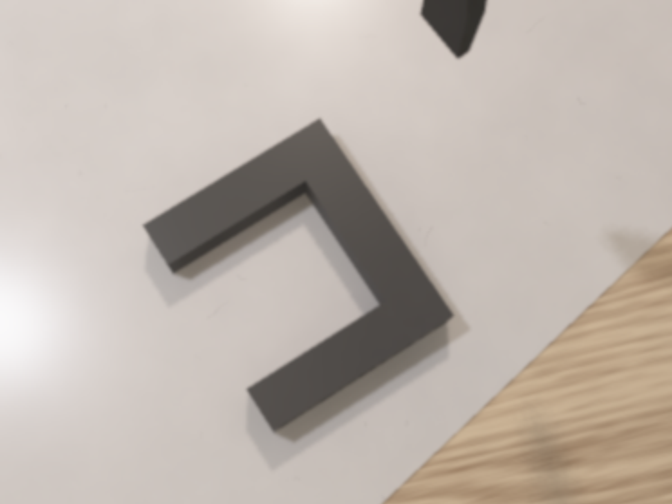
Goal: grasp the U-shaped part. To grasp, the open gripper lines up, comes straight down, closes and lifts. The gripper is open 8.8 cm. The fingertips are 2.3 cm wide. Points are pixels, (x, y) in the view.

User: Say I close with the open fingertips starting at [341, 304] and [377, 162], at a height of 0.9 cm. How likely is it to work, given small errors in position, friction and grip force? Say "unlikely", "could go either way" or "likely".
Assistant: could go either way
